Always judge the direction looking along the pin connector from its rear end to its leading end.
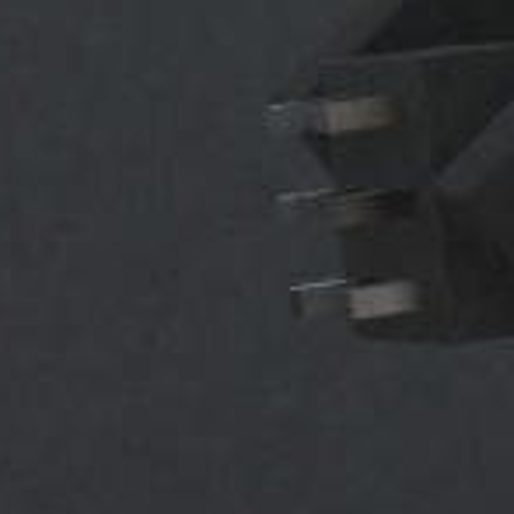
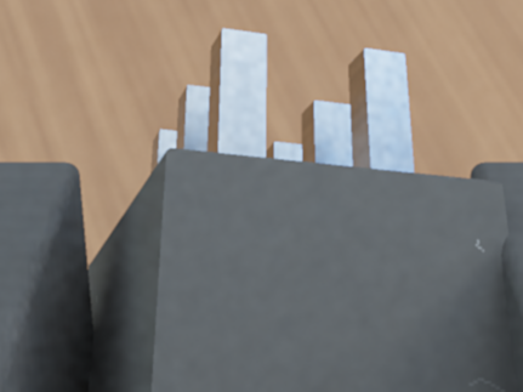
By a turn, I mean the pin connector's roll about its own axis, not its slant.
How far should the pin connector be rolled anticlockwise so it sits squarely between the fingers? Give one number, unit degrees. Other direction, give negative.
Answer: 18
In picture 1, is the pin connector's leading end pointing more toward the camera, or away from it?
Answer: toward
